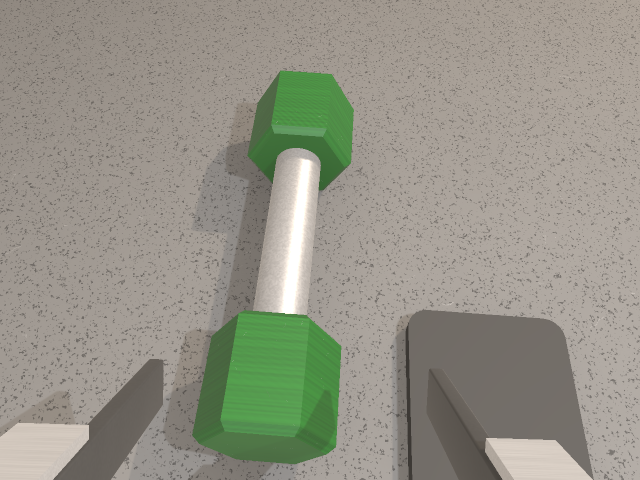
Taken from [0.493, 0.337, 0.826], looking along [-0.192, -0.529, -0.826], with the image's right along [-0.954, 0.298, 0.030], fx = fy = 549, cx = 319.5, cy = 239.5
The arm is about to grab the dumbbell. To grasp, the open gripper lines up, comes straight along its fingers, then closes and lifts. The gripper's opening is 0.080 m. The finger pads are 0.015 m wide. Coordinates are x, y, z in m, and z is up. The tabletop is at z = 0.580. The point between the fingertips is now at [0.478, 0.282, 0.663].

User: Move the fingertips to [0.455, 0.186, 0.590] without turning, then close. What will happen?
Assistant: It's held firmly, and lifts cleanly.

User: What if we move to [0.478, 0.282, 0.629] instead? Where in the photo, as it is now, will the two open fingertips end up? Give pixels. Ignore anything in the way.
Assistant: [183, 416] and [409, 423]

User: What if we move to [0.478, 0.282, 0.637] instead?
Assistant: [178, 408] and [413, 416]

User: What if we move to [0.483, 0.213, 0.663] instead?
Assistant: [123, 212] and [341, 220]
